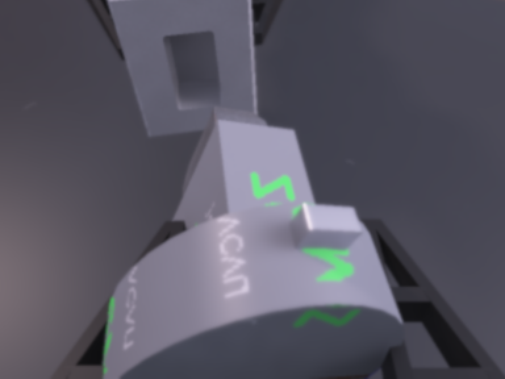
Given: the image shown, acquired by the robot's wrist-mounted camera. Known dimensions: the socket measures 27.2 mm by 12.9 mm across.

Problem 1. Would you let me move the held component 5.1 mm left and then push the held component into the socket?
Not yet. Roll the held component 23° counterclockwise, as seen from its tail end. Then make that move, and guide it straight in.
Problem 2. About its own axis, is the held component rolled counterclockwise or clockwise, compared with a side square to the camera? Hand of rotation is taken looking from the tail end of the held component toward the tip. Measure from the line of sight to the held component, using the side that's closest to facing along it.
clockwise
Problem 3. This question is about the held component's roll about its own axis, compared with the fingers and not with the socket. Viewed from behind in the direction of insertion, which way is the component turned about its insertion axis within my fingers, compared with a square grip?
Clockwise
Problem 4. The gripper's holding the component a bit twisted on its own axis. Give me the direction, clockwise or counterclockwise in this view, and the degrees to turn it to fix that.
Counterclockwise, 23°
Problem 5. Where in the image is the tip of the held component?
(220, 140)
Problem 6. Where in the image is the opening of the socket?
(194, 73)
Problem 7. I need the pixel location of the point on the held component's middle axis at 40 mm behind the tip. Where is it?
(242, 332)
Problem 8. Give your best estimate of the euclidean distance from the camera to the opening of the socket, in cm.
12.0 cm
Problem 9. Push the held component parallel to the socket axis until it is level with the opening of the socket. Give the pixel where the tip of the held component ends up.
(213, 70)
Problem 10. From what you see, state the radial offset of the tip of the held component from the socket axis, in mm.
5.1 mm
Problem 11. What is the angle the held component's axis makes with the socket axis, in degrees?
1°
